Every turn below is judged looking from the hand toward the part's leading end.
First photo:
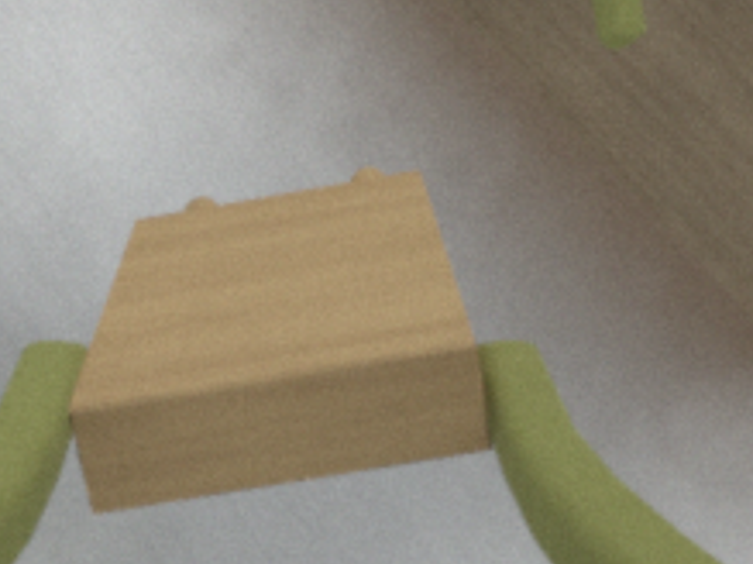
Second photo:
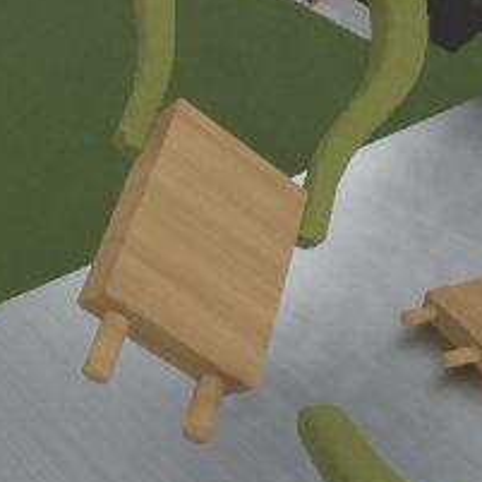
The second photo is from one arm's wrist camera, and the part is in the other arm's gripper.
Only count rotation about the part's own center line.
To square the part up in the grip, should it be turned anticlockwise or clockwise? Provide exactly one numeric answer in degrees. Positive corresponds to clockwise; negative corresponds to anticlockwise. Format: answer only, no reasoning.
+11

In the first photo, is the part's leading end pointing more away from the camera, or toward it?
Away
